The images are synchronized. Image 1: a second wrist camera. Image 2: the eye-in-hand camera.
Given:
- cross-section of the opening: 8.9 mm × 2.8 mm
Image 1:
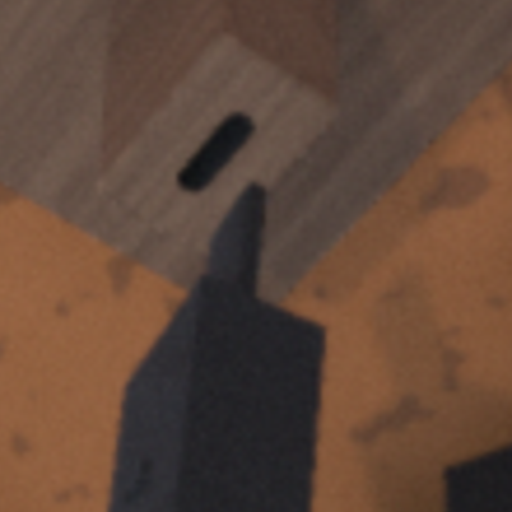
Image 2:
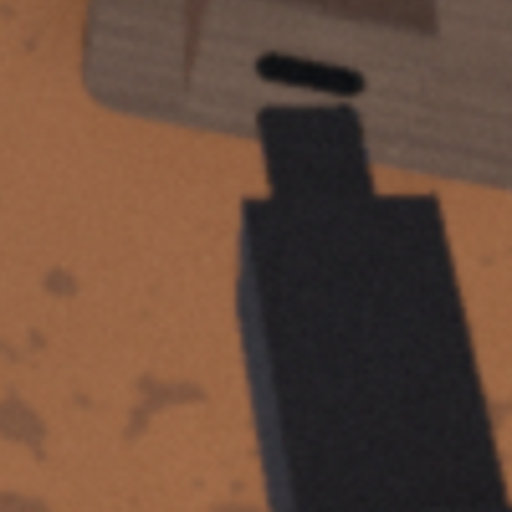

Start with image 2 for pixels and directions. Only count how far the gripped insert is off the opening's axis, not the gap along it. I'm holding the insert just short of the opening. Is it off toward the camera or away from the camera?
It's off toward the camera.
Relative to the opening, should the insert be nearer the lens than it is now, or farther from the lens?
Farther
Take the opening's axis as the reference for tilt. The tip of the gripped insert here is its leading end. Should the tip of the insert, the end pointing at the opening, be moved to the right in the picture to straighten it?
Yes
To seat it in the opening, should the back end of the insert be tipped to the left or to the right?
left
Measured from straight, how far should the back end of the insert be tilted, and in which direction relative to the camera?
2°, toward the camera
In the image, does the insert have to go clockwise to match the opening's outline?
Yes.
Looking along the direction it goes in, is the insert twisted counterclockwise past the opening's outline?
Yes.
